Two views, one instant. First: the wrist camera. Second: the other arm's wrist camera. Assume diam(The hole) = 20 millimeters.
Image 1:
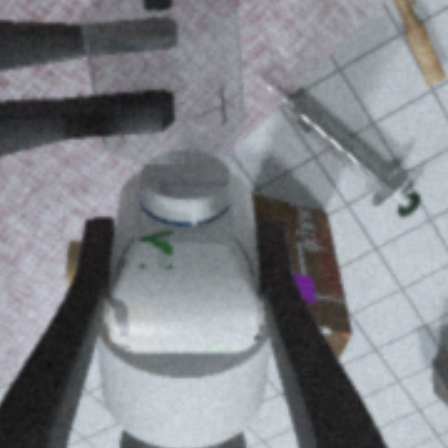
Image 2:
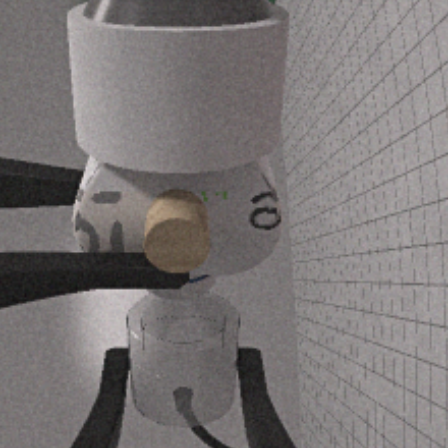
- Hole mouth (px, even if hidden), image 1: (172,126)
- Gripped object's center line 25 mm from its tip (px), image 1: (184,271)
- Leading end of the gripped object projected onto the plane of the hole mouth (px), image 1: (180,128)
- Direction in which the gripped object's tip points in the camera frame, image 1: [0.02, -0.80, -0.60]
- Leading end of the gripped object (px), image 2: (178,277)
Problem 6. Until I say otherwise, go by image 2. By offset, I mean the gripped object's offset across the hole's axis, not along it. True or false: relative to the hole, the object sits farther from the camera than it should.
True
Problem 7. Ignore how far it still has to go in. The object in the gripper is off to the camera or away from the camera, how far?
Away from the camera, 1 mm.
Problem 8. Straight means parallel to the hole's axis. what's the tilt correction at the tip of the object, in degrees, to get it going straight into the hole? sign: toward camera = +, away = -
+6°
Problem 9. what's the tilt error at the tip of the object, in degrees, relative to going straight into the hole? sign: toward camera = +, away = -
-6°
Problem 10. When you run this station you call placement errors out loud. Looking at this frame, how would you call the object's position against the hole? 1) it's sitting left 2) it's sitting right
1
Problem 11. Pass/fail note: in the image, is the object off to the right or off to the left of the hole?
Off to the left
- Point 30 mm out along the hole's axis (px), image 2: (183,199)
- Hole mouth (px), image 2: (183,316)
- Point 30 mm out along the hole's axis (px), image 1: (188,250)
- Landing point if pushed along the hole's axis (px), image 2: (178,313)
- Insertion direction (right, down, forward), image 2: [0.00, 0.81, 0.59]
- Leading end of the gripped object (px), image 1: (185,173)
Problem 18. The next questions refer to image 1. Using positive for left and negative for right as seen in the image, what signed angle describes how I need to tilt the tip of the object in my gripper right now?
6°
